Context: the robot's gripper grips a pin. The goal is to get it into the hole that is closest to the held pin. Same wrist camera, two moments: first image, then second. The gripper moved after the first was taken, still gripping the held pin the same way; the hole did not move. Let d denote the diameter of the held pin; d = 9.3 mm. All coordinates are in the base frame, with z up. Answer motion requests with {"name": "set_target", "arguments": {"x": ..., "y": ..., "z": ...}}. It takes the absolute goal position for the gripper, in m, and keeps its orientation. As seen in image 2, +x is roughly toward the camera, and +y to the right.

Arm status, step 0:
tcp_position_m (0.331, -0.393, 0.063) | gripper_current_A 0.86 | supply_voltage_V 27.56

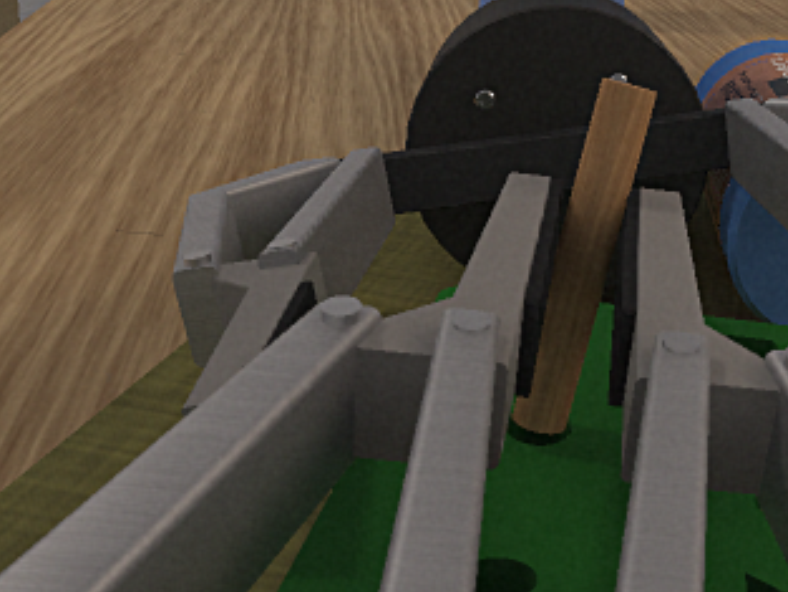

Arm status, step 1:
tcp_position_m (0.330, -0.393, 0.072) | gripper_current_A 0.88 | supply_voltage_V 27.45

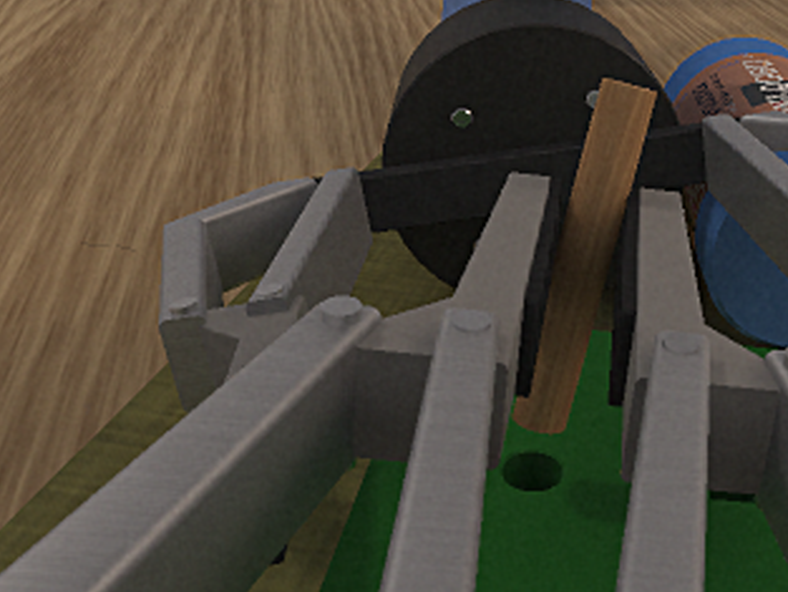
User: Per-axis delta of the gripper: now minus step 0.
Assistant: (-0.001, 0.000, 0.009)
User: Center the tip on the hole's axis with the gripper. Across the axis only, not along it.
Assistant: {"name": "set_target", "arguments": {"x": 0.327, "y": -0.393, "z": 0.072}}
